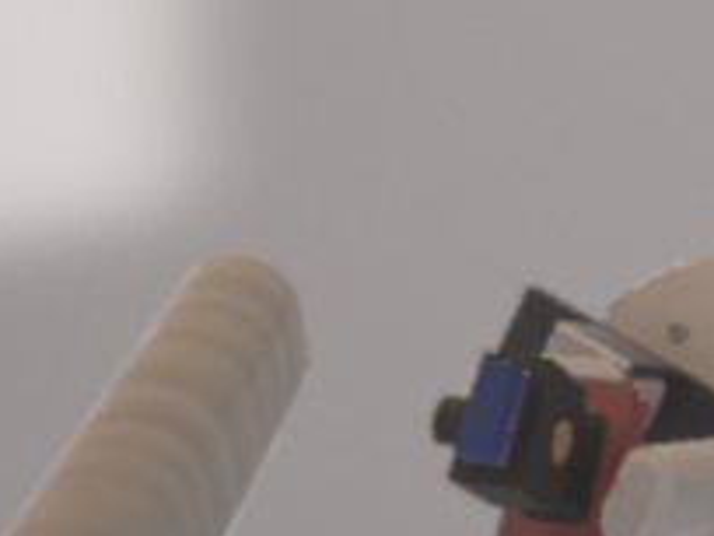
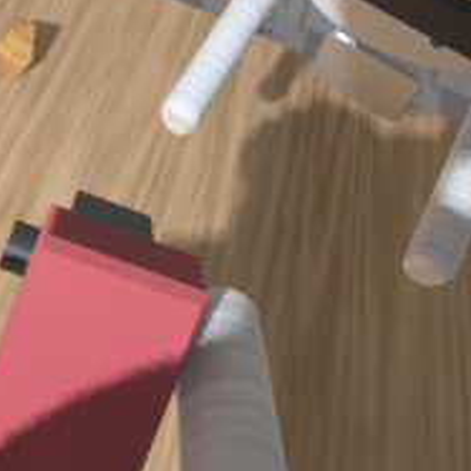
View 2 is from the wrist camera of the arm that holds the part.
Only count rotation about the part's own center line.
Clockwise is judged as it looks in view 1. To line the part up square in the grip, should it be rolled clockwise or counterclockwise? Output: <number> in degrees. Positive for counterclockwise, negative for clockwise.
-21
